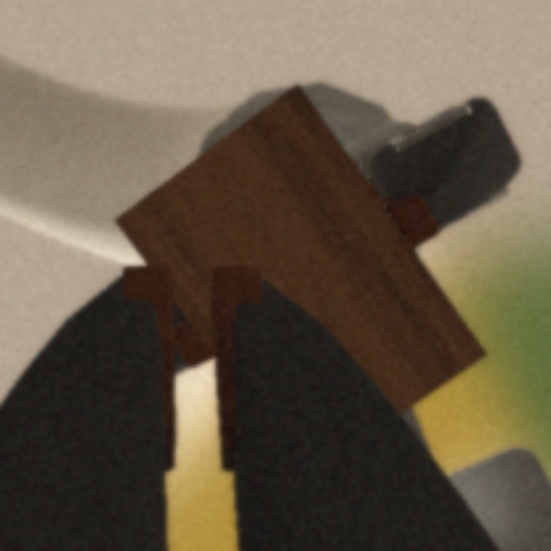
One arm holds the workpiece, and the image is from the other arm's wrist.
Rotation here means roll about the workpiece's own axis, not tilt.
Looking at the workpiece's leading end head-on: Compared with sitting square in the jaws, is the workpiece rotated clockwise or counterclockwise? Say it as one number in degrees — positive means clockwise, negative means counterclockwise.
-7
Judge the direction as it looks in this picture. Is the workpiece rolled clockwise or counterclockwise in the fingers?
counterclockwise
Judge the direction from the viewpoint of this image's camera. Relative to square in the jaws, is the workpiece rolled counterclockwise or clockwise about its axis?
counterclockwise
